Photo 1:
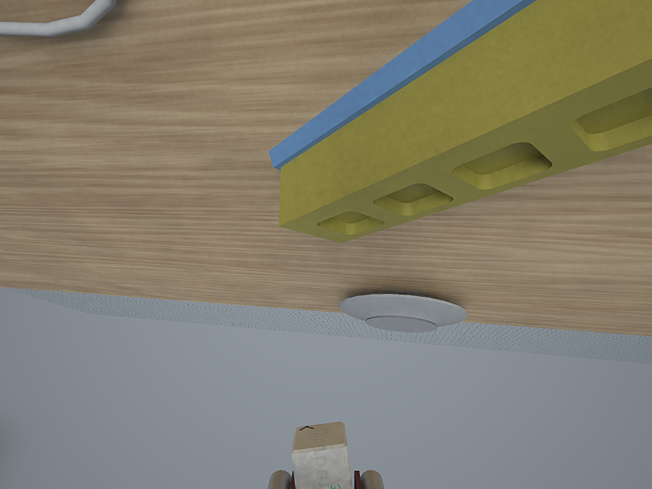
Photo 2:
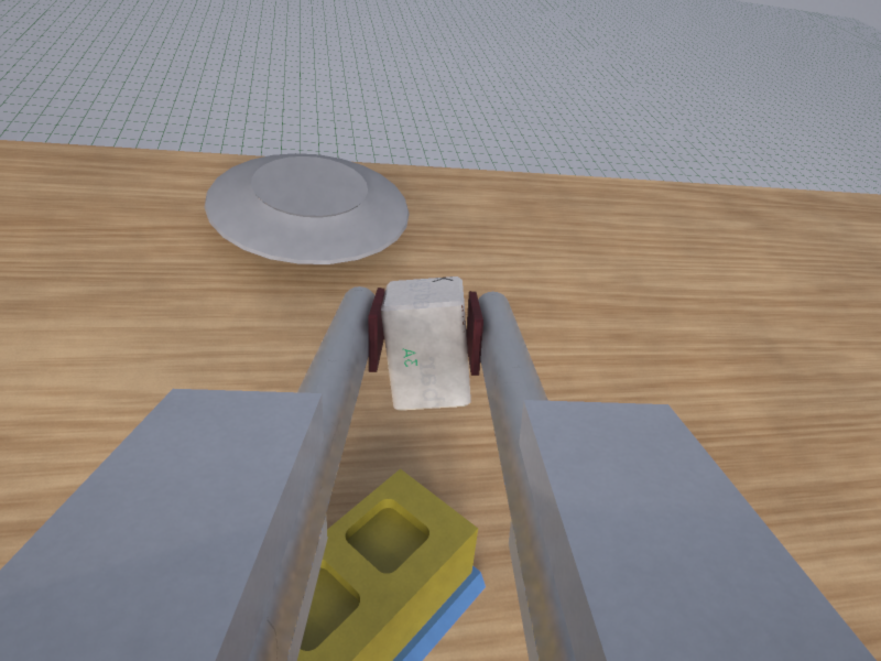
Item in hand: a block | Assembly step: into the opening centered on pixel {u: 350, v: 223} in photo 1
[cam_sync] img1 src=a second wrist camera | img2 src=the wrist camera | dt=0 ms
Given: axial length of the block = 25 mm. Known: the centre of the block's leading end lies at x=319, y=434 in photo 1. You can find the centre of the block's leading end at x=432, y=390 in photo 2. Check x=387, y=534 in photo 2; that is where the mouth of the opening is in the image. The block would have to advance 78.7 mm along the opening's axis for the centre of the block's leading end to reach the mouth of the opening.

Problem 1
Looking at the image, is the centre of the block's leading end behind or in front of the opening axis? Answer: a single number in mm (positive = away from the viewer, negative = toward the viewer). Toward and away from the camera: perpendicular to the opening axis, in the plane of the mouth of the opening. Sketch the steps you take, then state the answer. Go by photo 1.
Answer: Photo 1: leading end at x=319, y=434, opening at x=350, y=223
Photo 2: leading end at x=432, y=390, opening at x=387, y=534
Let g be the gap along the axis, d the offset away from photo 1's camera, and s the offset to the right in photo 1
s ≈ -12.3 mm
In photo 1 it looks 69.6 mm out along the axis: 0.94 g + 0.34 d + 0.01 s = 69.6
In photo 2 it looks 31.8 mm out along the axis: 0.54 g + 0.84 d + 0.05 s = 31.8
Solving: g = 78.5 mm, d = -11.8 mm
Final answer: -11.8
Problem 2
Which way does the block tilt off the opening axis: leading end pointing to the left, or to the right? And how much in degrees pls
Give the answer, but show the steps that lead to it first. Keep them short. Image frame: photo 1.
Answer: Leading end at x=319, y=434
10 mm back along its center line: x=322, y=465
If it were straight, that would be at x=319, y=469
The difference has a component of 3.5 px to the right
At about 3.05 px/mm, that's 3.5 / 3.05 = 1.1 mm
Its tail end leans asin(1.1 / 10) = 6° that way, so its leading end points to the left
Final answer: Left, 6 deg
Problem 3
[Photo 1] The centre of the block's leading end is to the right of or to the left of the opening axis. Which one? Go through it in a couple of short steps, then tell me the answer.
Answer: Leading end at x=319, y=434, opening at x=350, y=223
Gap along the axis ≈ 78.7 mm
Pushed straight in, it lands at x=320, y=213
Its miss has a component of 30.1 px to the left
Scale that way ≈ 2.44 px/mm
Offset = 30.1 / 2.44 = 12.3 mm
Final answer: Left
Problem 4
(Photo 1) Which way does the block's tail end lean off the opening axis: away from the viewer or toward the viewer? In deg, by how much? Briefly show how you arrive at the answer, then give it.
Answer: If it were straight, the block would be seen about 101° from end-on
It's seen about 114° from end-on
Its tail end leans 114 - 101 = 13° away from the viewer, so its leading end points toward the viewer
Final answer: Away, 13 deg
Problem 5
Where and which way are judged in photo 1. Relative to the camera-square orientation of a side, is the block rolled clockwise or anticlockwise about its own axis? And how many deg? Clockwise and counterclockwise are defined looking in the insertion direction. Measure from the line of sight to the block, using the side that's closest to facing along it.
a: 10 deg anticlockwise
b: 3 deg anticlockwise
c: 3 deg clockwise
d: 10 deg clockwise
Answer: b
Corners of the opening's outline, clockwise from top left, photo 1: x=313, y=224, x=350, y=209, x=388, y=223, x=350, y=235
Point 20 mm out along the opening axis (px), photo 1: x=351, y=269
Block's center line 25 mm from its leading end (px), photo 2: x=423, y=292
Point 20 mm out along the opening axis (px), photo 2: x=386, y=498
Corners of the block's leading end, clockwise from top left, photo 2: x=401, y=376, x=465, y=372, x=467, y=406, x=397, y=410
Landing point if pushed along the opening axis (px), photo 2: x=424, y=567
